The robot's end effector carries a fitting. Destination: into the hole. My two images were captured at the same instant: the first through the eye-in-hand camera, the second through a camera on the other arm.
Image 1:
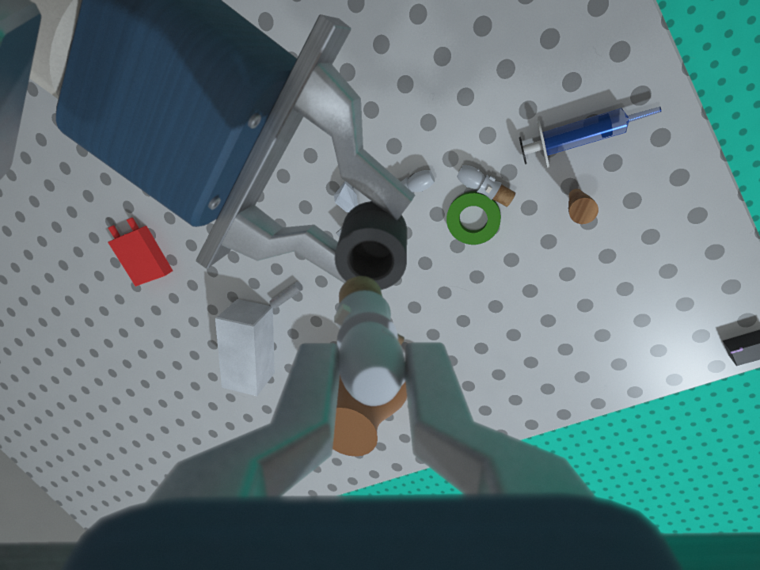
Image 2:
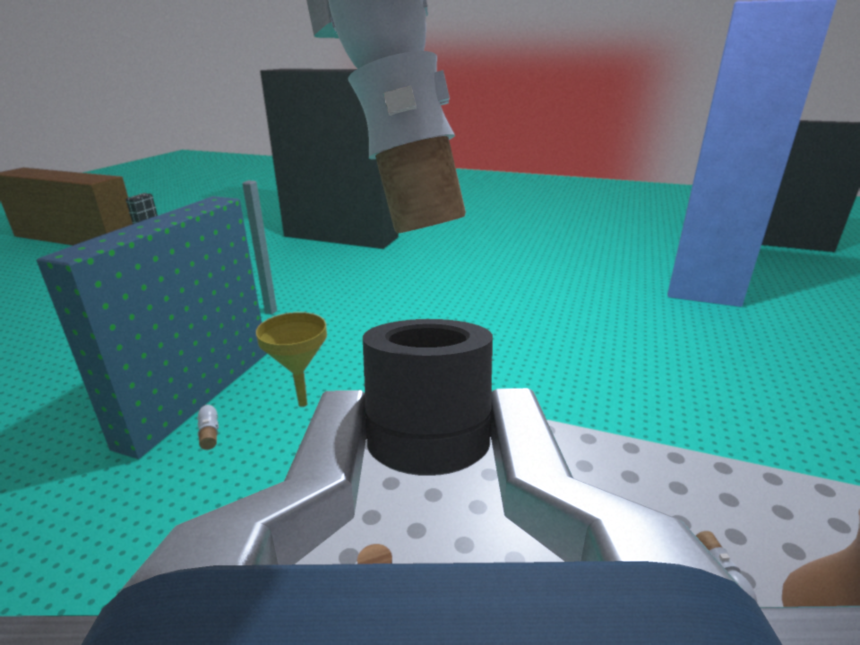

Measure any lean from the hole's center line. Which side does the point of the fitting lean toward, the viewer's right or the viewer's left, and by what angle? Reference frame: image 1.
The viewer's left, 8°
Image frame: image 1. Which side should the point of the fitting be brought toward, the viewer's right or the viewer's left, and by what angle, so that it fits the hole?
The viewer's right, 8°
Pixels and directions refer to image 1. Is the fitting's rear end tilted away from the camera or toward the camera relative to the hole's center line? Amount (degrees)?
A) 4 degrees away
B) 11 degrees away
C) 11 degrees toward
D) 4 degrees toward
C
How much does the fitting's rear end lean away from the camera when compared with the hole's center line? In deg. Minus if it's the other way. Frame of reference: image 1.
-11
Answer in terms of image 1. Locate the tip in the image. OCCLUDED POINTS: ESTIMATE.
(360, 295)
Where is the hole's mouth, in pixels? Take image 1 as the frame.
(370, 261)
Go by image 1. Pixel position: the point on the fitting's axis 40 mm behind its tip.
(372, 367)
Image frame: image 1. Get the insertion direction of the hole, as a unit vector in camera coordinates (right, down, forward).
[0.05, -0.55, 0.83]
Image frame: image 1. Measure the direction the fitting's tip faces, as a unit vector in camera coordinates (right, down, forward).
[-0.11, -0.40, 0.91]
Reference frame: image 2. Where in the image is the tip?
(430, 224)
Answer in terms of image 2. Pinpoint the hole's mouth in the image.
(427, 334)
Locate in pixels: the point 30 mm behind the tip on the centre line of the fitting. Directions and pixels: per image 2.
(388, 51)
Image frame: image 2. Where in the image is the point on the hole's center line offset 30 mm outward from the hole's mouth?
(426, 175)
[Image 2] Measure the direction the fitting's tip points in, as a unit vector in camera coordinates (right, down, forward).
[0.24, 0.95, 0.21]
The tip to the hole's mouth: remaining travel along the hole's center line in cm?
2.1 cm
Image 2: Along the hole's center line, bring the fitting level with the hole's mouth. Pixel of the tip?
(431, 337)
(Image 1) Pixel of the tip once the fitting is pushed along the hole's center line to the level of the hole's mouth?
(365, 260)
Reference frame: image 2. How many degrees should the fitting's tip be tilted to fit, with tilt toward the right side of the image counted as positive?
-14°
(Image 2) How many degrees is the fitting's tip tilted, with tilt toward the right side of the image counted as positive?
14°
